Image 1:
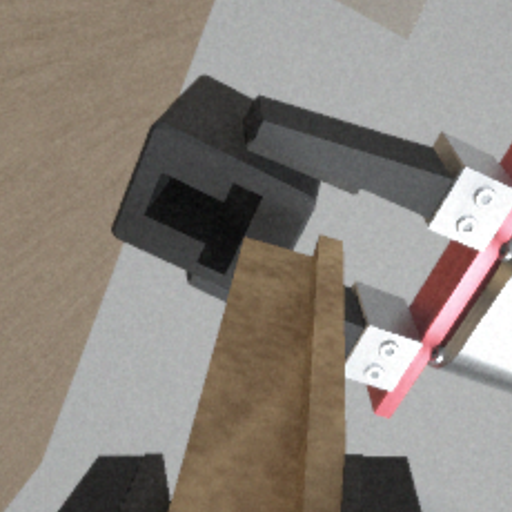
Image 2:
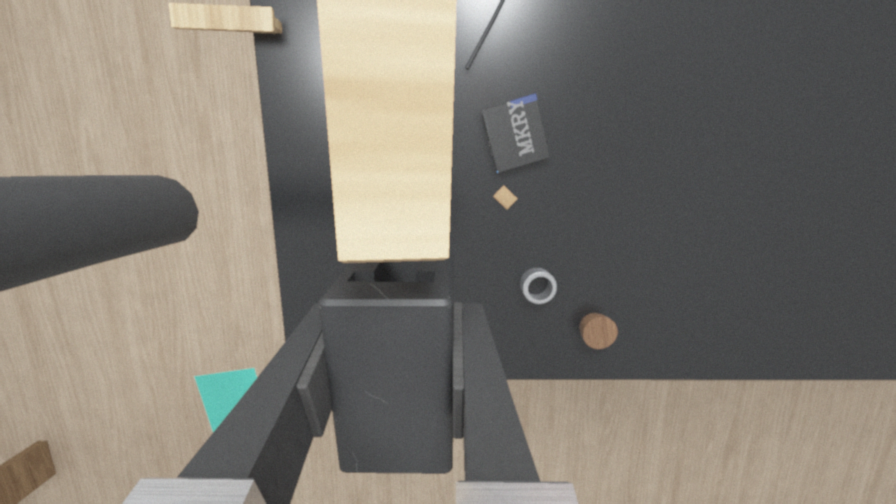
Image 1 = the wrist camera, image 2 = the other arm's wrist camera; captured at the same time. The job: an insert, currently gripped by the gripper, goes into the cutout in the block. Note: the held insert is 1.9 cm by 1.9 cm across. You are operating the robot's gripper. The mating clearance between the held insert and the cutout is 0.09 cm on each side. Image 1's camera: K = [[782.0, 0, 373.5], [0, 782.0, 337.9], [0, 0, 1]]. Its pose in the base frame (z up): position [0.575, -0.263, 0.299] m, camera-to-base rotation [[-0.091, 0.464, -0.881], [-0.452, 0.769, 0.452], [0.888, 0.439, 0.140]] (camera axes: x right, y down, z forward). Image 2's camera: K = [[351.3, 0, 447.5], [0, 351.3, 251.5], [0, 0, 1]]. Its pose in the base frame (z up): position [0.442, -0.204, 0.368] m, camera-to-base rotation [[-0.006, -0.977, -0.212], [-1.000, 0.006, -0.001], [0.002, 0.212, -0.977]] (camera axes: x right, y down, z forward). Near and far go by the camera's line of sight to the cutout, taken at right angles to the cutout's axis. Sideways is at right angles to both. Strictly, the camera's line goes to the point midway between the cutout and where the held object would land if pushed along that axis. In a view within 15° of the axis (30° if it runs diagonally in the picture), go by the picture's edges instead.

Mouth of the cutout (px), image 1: [198, 215]
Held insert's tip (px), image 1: [285, 268]
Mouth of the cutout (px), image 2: [396, 266]
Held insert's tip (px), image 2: [394, 245]
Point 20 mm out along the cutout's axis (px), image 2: [392, 191]
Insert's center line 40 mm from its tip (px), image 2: [388, 12]
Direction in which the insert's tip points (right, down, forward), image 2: [-0.03, 0.94, 0.34]
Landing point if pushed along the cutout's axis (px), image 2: [397, 299]
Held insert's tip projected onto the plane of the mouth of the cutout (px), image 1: [291, 245]
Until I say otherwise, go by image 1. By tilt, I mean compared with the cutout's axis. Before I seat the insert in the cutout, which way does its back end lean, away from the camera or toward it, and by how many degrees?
Toward the camera, by 2 degrees.
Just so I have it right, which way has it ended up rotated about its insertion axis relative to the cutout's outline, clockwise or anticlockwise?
Anticlockwise
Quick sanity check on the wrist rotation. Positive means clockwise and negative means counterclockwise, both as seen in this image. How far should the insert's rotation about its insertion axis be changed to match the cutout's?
10°
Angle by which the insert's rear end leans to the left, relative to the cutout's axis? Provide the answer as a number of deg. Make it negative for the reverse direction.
-2
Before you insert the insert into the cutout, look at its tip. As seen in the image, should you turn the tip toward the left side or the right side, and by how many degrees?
The right side, 2 degrees
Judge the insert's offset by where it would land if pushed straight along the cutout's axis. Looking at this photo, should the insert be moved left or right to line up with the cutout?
It should be moved left.
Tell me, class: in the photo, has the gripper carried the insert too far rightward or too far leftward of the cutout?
It has carried it too far rightward.
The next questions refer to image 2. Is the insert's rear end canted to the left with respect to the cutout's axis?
No
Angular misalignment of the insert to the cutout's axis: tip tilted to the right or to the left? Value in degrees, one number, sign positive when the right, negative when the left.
-2
